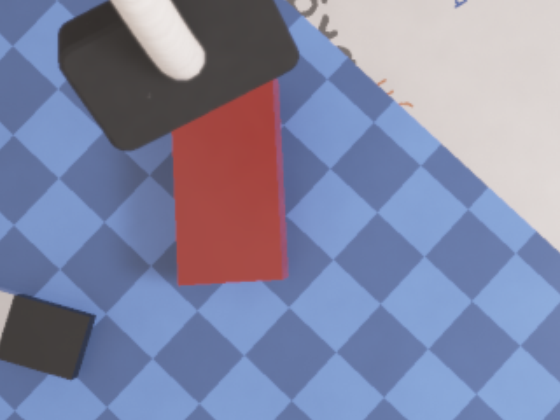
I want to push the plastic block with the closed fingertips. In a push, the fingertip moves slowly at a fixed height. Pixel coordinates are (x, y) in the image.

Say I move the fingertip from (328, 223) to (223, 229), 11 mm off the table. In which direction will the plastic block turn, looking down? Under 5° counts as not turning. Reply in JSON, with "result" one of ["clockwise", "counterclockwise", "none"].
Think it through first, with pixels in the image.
In the image, it goes mostly left.
The center of mass is at (230, 179).
The push's line passes below the center of mass.
Pushing left, below the center of mass, turns it clockwise.
Answer: {"result": "clockwise"}
